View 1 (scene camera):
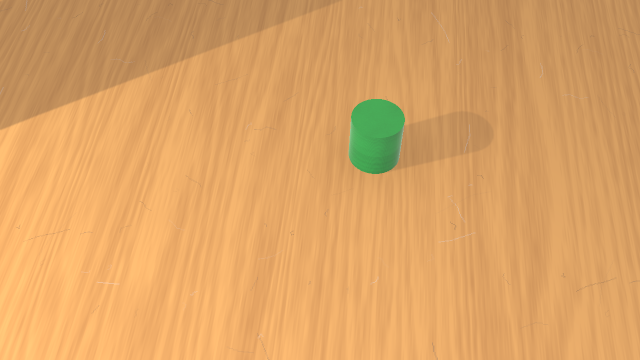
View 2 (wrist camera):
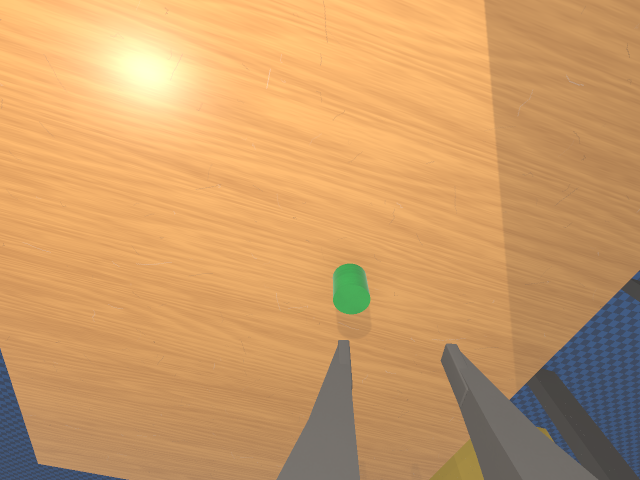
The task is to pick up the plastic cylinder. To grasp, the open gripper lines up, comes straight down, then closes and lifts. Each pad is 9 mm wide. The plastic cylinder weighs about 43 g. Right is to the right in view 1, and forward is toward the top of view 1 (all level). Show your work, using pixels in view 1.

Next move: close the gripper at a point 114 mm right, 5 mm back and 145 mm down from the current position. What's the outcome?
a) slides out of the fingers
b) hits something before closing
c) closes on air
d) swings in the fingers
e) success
Open fingertips: (414, 118) and (431, 164)
Their height above the table: 31 mm
Way in: clear.
Between the pads: nothing. They close 5 mm to the side of it.
Answer: c
